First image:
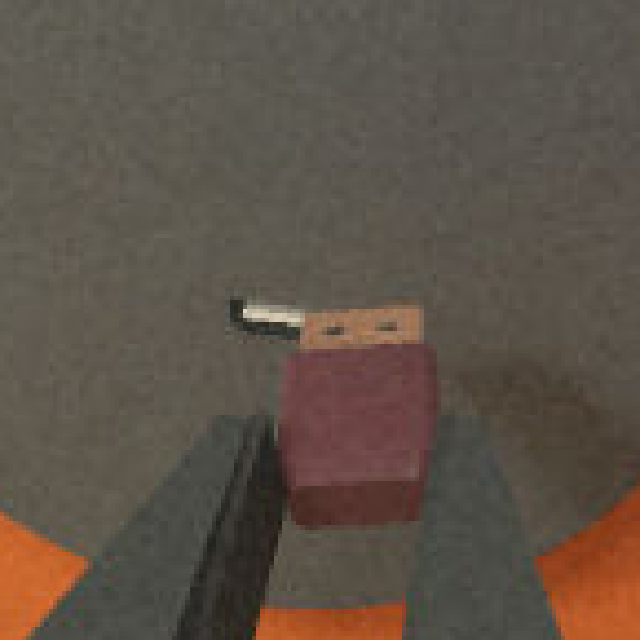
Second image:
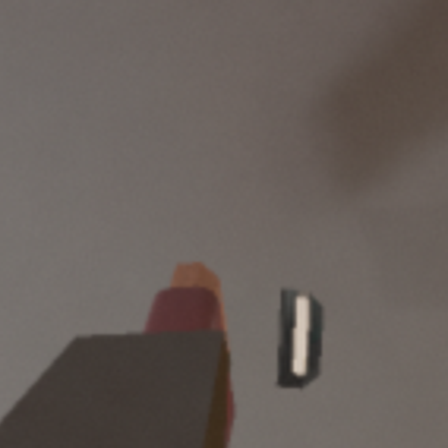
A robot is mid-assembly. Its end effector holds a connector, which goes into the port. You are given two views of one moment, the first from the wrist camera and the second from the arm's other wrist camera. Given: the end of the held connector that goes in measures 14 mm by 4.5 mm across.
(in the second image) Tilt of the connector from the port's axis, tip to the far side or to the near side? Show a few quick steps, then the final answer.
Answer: If it were straight, the connector would be seen about 35° from end-on
It's seen about 30° from end-on
Its rear end leans 35 - 30 = 5° to the near side, so its tip points to the far side
=> Far side

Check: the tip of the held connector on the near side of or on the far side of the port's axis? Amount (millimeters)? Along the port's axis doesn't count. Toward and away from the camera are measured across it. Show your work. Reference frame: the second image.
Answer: The second image: tip at (205, 316), port at (300, 340)
The first image: tip at (363, 323), port at (285, 322)
Let g be the gap along the axis, d the offset away from the second image's camera, and s the offset to the right in the second image
s ≈ -11.4 mm
In the second image it looks -1.1 mm out along the axis: 0.58 g + 0.81 d + 0.04 s = -1.1
In the first image it looks 9.0 mm across the axis (right is positive): -1.0 d + 0.06 s = 9.0
Solving: g = 12.4 mm, d = -9.7 mm
=> 9.7 mm to the near side

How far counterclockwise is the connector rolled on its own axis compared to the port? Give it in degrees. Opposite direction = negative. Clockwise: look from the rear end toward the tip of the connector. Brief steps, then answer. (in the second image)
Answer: Across its tip, its midline runs from (185, 317) to (225, 315)
Matched to the port, that would run from (185, 315) to (225, 318)
So it's rolled about 9° counterclockwise
=> 9

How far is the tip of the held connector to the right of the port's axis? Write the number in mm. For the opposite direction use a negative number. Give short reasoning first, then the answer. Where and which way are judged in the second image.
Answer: Tip at (205, 316), port at (300, 340)
Gap along the axis ≈ 12.3 mm
Pushed straight in, it lands at (218, 257)
Its miss has a component of 95.1 px left
Scale that way ≈ 8.37 px/mm
Offset = 95.1 / 8.37 = 11.4 mm
=> -11.4
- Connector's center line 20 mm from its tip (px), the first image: (360, 431)
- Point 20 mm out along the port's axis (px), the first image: (259, 419)
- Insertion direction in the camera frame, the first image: [-0.02, -0.57, 0.82]
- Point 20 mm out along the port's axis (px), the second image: (285, 442)
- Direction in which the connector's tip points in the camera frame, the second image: [-0.02, -0.46, 0.89]
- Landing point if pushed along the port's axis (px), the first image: (374, 266)
